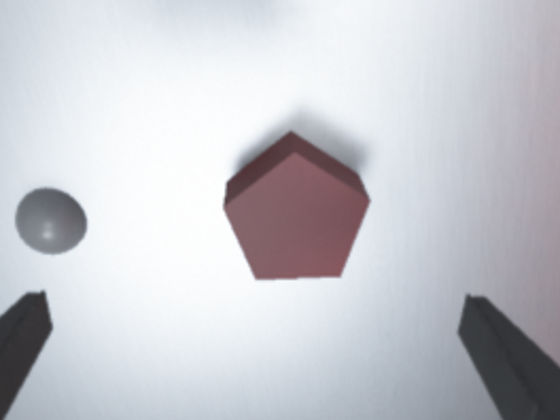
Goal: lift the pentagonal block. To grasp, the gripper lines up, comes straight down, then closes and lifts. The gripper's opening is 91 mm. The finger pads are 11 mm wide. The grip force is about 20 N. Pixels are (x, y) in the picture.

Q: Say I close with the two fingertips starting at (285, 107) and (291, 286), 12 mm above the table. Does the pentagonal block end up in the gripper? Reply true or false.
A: true
